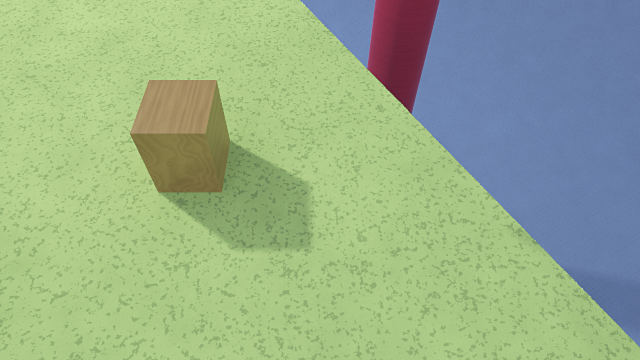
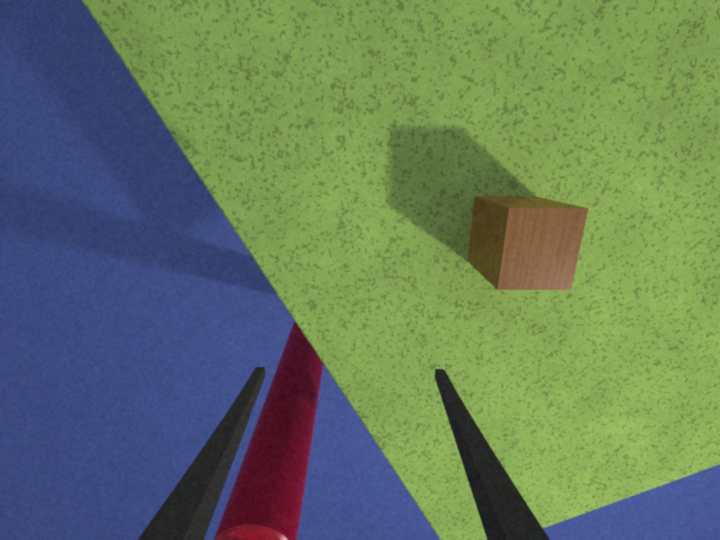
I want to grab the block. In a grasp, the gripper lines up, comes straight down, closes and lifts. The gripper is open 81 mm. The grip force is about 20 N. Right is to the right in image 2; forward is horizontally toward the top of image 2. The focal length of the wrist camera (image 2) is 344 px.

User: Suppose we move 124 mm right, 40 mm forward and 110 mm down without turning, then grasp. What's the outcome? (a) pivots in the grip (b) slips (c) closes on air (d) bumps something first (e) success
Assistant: e

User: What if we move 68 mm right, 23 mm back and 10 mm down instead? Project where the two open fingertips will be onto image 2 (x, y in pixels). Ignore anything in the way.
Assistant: [402, 395] and [555, 397]

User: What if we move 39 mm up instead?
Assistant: [238, 434] and [458, 436]

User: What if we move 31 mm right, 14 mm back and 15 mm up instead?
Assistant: [328, 417] and [507, 418]

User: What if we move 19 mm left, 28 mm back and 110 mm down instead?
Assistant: [279, 319] and [379, 321]

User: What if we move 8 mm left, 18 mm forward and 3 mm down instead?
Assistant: [247, 333] and [419, 335]

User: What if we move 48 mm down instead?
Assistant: [284, 323] and [417, 325]

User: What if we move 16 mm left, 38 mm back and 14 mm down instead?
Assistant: [247, 415] and [394, 416]

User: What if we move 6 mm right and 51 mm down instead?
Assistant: [295, 321] and [426, 323]
